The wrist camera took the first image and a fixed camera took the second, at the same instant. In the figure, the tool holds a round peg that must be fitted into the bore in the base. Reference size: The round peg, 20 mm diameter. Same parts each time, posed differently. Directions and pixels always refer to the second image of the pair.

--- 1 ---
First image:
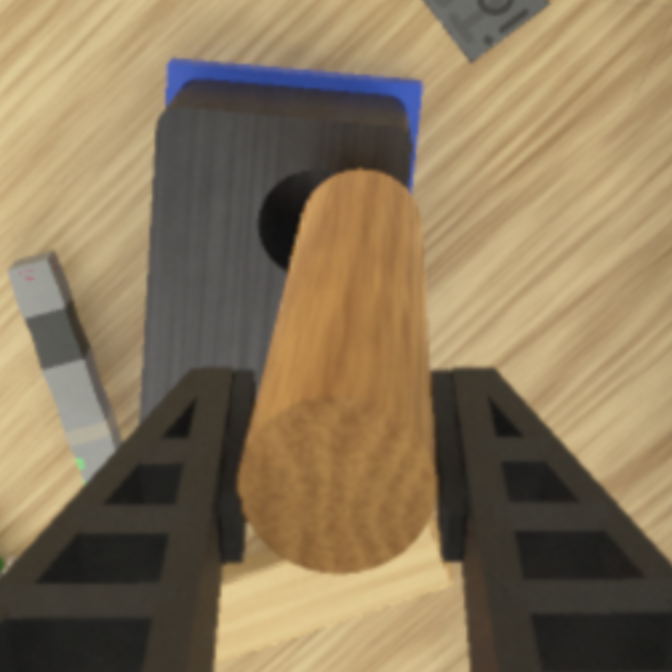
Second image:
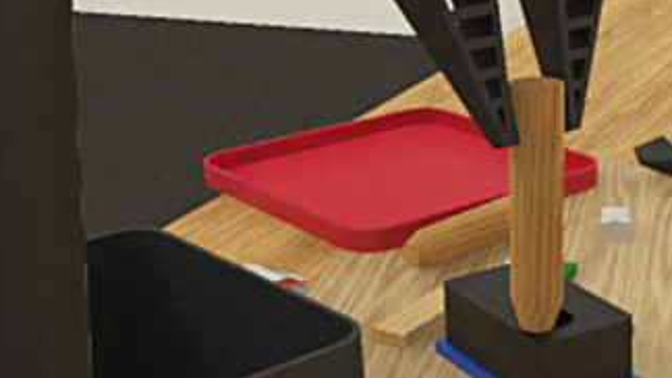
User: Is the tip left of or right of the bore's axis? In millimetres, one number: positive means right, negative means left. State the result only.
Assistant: -4.4
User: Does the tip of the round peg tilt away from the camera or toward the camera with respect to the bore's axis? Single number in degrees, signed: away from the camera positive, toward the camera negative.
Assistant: -2
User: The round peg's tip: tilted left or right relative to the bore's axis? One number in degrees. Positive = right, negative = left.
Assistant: -1
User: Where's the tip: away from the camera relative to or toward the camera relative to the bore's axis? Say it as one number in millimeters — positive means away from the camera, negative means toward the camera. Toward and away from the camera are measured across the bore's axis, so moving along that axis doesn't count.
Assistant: -8.3
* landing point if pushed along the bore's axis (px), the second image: (537, 327)
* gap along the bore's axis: 0.7 mm

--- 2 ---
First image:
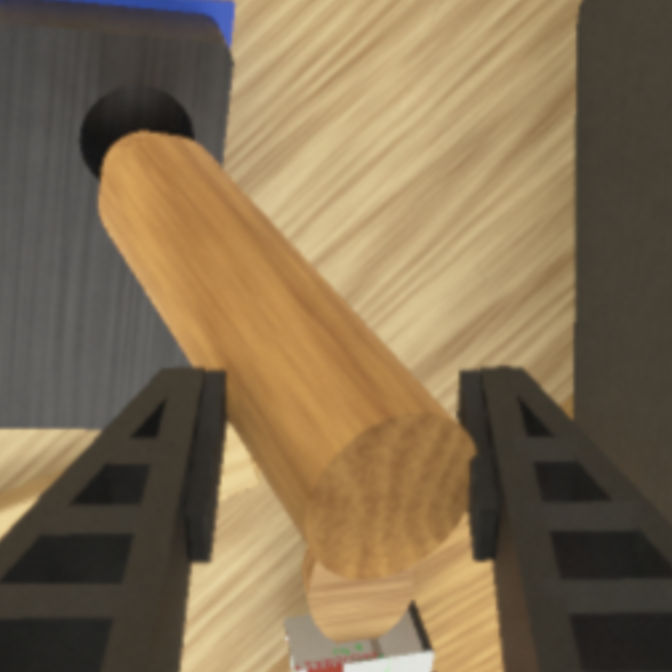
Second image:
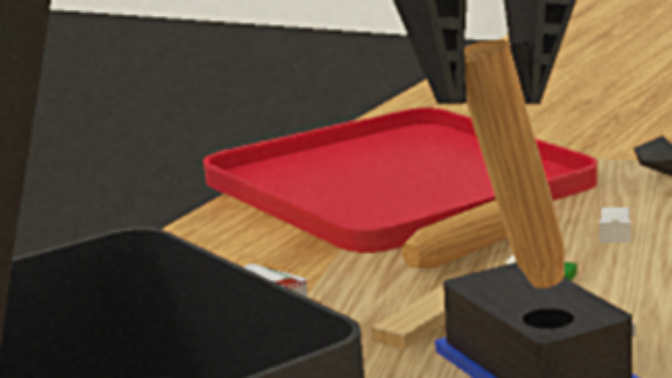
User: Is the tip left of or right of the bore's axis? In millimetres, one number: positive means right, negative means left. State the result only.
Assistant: 0.1
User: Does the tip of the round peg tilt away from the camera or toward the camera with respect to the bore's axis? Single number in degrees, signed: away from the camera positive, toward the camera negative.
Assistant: 6
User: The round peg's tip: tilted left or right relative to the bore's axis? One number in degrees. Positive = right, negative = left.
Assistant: 14
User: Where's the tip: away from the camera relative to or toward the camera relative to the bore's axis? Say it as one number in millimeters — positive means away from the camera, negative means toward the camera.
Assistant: -0.1
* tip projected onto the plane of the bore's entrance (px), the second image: (548, 318)
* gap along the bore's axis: 16.4 mm

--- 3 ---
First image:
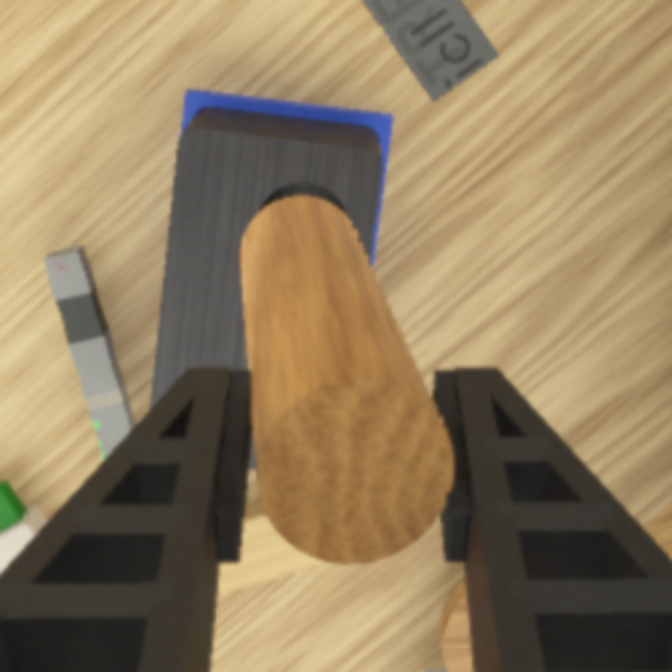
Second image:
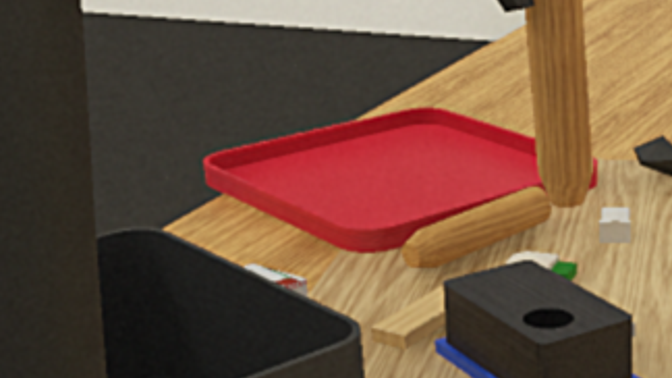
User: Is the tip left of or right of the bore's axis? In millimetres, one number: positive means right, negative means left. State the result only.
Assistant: 8.1
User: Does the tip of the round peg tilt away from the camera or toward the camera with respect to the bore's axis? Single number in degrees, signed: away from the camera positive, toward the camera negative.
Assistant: 5
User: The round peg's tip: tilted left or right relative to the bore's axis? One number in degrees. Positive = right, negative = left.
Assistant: 4
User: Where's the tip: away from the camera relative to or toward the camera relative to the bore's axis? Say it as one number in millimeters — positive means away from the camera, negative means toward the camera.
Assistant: -10.2
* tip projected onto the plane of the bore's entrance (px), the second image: (569, 329)
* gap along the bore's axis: 51.7 mm

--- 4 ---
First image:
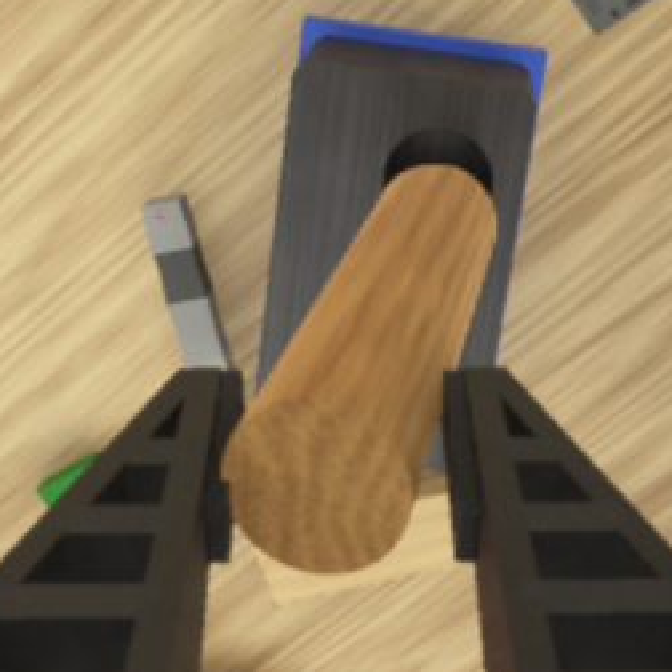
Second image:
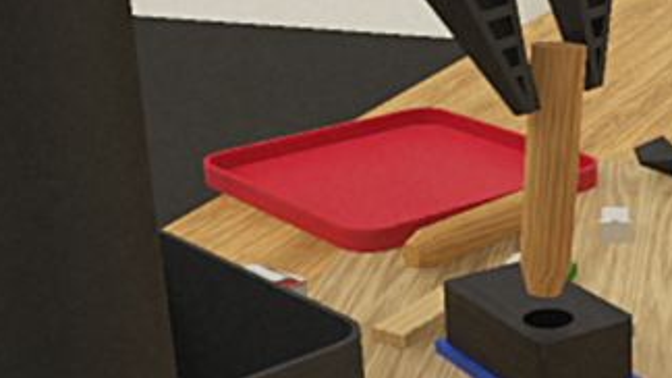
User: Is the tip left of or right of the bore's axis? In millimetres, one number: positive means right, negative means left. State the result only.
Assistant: -1.5
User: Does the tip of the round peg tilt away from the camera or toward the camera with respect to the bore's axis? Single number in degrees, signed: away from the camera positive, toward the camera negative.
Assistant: -5
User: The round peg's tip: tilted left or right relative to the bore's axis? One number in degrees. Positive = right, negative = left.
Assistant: -4
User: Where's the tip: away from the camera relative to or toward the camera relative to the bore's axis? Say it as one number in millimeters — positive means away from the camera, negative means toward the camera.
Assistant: -1.2
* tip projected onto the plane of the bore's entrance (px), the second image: (544, 319)
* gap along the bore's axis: 11.7 mm

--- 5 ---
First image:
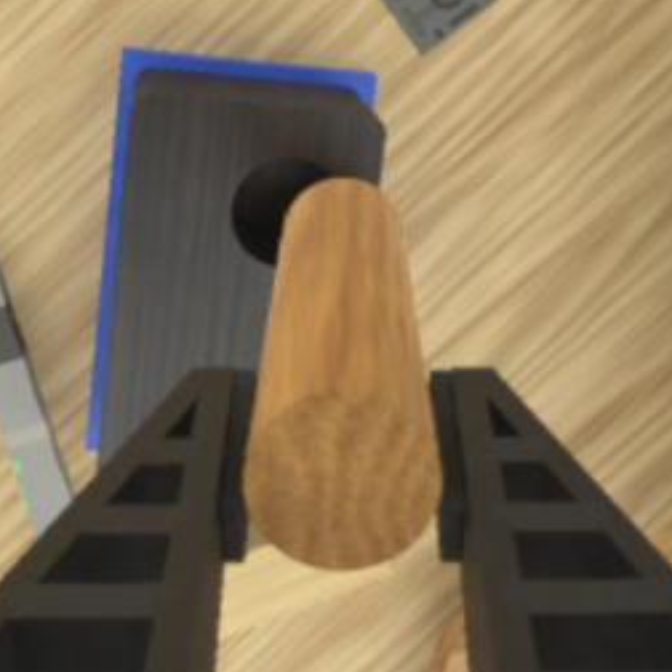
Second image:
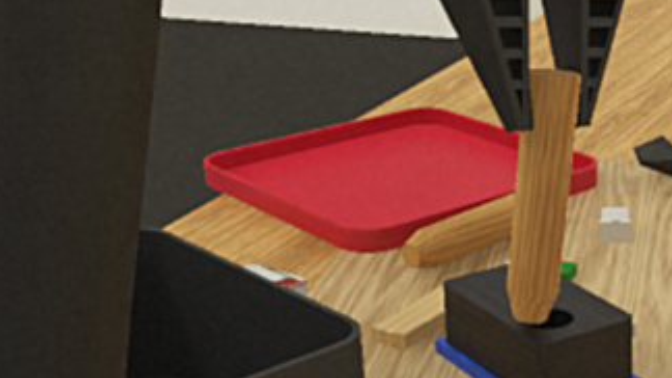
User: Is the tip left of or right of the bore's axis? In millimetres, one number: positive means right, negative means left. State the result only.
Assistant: -7.1
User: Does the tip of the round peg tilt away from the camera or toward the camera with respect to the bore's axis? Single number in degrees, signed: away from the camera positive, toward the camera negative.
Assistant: -6
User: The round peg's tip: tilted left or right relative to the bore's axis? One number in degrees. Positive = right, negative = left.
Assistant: -6
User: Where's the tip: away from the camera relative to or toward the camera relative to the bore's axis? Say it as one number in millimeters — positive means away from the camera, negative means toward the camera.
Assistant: -6.1
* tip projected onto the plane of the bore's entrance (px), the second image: (530, 325)
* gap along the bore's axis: 3.1 mm

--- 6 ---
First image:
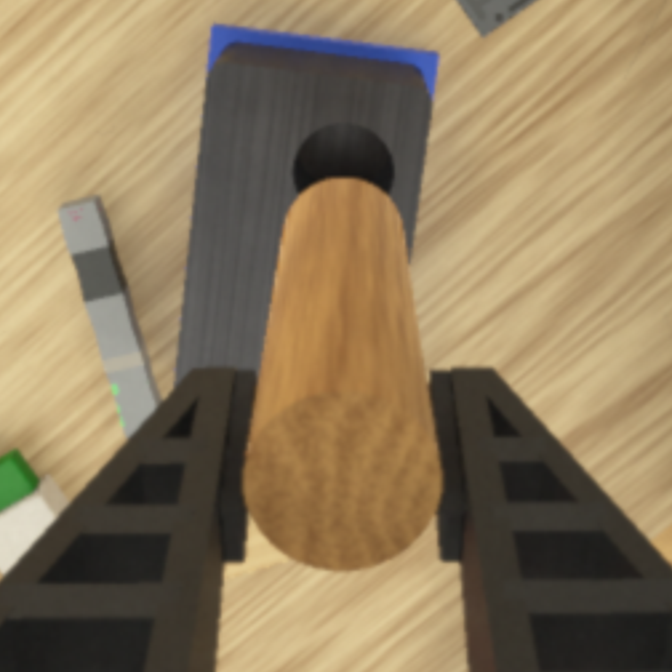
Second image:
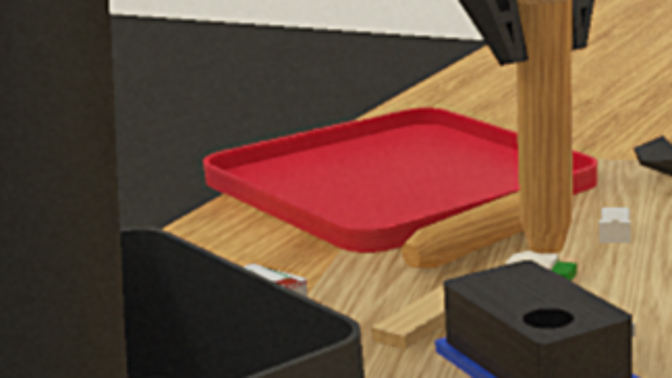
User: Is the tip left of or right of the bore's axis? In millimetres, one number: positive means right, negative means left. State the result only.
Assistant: -0.1
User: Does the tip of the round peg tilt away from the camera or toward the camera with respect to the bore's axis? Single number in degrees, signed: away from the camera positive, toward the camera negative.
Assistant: 0
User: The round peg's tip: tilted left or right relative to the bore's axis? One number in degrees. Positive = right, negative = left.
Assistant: 0
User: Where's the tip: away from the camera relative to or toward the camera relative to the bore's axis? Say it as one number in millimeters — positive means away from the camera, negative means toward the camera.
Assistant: 0.1
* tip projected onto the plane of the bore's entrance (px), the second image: (548, 318)
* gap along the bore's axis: 29.0 mm
